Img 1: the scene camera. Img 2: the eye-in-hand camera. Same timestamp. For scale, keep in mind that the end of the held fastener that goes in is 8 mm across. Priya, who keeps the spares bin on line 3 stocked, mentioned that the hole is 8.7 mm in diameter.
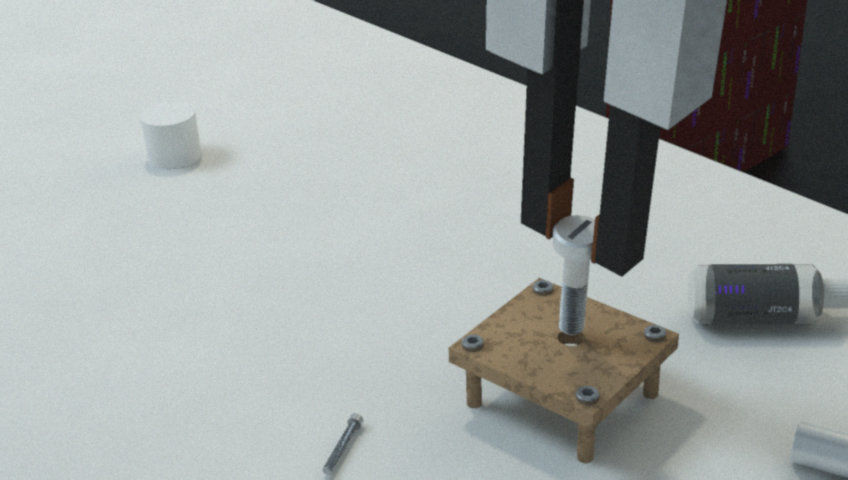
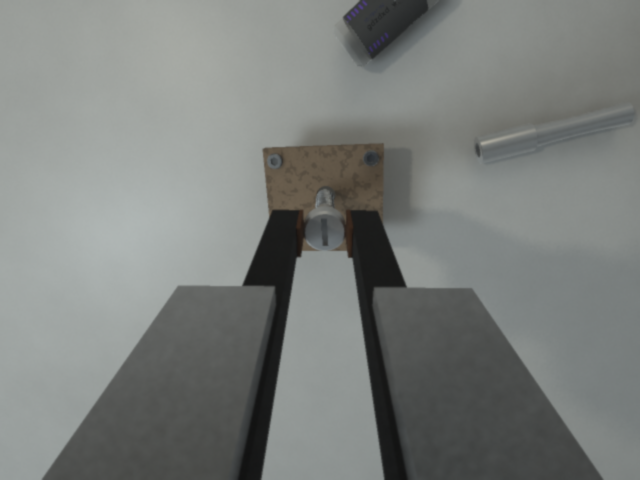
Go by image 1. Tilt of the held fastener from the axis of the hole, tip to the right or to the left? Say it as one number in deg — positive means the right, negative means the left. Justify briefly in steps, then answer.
Tip at (571, 327)
30 mm back along its center line: (577, 253)
If it were straight, that would be at (573, 245)
The difference has a component of 4.1 px to the right
At about 3.39 px/mm, that's 4.1 / 3.39 = 1.2 mm
Its rear end leans asin(1.2 / 30) = 2° that way, so its tip points to the left
=> -2
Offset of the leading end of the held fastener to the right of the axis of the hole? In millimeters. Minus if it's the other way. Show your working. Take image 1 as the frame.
Tip at (571, 327), hole at (571, 337)
Gap along the axis ≈ 4.1 mm
Pushed straight in, it lands at (571, 337)
Its miss has a component of 0.2 px to the left
Scale that way ≈ 3.21 px/mm
Offset = 0.2 / 3.21 = 0.1 mm
=> -0.1
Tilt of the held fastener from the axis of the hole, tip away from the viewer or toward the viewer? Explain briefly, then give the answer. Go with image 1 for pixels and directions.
If it were straight, the held fastener would be seen about 54° from end-on
It's seen about 47° from end-on
Its rear end leans 54 - 47 = 7° toward the viewer, so its tip points away from the viewer
=> away
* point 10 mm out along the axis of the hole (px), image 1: (572, 311)
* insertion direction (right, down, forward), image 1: [0.04, 0.85, 0.53]
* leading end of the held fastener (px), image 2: (324, 197)
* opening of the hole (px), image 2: (325, 195)
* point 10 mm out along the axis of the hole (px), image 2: (323, 200)
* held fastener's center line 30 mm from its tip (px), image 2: (324, 222)
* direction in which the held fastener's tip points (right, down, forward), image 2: [0.01, -0.42, 0.91]
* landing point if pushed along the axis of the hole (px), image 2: (325, 195)
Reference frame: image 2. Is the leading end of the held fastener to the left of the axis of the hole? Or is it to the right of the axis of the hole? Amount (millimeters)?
0.0 mm
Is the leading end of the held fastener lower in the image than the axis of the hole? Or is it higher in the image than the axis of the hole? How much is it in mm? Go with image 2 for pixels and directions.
lower, 0.1 mm
